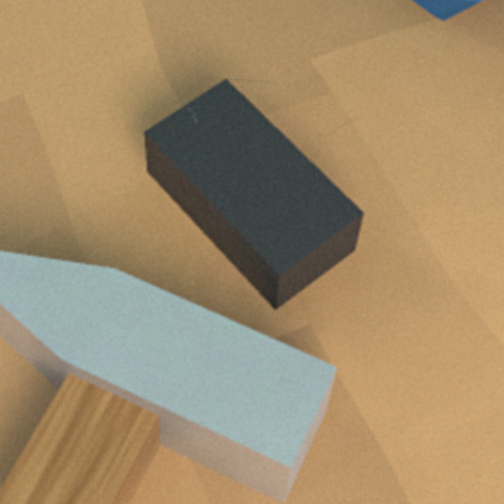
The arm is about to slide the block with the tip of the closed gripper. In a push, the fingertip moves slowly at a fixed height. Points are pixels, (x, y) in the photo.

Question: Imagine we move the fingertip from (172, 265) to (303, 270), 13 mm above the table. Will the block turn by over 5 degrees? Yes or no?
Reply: Yes

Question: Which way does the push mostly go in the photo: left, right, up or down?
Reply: right
